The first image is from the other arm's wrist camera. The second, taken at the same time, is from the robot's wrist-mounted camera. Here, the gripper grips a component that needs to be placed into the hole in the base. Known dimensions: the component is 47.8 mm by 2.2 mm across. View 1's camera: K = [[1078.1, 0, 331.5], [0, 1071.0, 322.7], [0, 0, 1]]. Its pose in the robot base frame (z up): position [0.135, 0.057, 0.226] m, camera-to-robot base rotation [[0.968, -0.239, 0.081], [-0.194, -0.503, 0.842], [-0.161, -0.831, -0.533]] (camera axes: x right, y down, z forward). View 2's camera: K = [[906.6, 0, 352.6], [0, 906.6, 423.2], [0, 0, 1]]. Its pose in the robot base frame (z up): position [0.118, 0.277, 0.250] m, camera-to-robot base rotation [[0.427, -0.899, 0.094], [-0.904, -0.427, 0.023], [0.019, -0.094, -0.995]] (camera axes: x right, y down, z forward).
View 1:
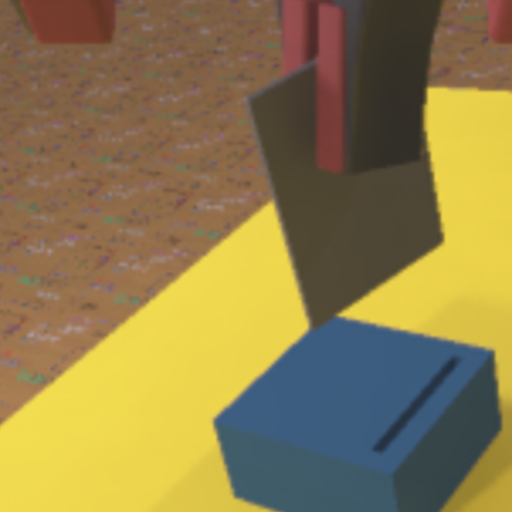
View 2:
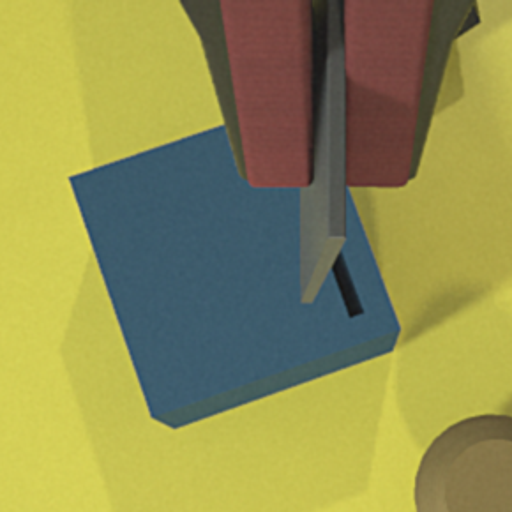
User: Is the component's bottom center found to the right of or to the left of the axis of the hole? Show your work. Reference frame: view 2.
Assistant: Bottom at x=305, y=182, hole at x=322, y=222
Gap along the axis ≈ 42.8 mm
Pushed straight in, it lands at x=311, y=245
Its miss has a component of 12.6 px to the left
Scale that way ≈ 4.07 px/mm
Offset = 12.6 / 4.07 = 3.1 mm
=> left
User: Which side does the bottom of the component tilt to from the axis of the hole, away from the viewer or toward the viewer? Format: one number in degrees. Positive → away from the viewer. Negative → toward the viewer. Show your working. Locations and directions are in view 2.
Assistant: If it were straight, the component would be seen about 20° from end-on
It's seen about 14° from end-on
Its top leans 20 - 14 = 6° toward the viewer, so its bottom points away from the viewer
=> 6
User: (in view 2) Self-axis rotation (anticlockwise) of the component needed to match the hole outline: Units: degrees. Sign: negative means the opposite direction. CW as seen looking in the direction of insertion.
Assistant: 20
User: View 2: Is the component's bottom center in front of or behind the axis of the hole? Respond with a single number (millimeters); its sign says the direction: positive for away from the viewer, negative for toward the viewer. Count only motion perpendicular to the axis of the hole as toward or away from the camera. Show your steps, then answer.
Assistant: View 2: bottom at x=305, y=182, hole at x=322, y=222
View 1: bottom at x=379, y=284, hole at x=419, y=401
Let g be the gap along the axis, d the offset away from view 2's camera, and s the offset to the right in view 2
s ≈ -3.1 mm
In view 2 it looks 7.9 mm out along the axis: 0.31 g + 0.95 d + 0.02 s = 7.9
In view 1 it looks 33.5 mm out along the axis: 0.8 g + 0.38 d - 0.47 s = 33.5
Solving: g = 42.7 mm, d = -5.5 mm
=> -5.5
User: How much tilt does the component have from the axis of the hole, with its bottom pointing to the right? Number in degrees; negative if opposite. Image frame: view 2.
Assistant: -4
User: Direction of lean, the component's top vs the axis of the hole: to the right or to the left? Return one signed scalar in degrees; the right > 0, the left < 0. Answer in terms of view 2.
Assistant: 4
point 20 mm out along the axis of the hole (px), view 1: x=411, y=346
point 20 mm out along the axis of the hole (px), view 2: x=321, y=194
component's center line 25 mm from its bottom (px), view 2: x=313, y=146
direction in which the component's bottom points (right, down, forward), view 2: [-0.10, -0.02, 0.99]
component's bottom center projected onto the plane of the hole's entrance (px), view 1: x=398, y=406
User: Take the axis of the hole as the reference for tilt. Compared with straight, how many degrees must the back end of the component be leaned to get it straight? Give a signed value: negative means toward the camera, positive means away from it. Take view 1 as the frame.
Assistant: +8°
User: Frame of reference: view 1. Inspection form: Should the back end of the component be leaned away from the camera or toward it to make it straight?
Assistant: The back end should be leaned 8° away from the camera.
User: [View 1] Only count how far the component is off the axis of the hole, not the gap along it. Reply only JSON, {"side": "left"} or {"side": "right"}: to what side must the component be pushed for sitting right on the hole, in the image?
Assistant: {"side": "right"}
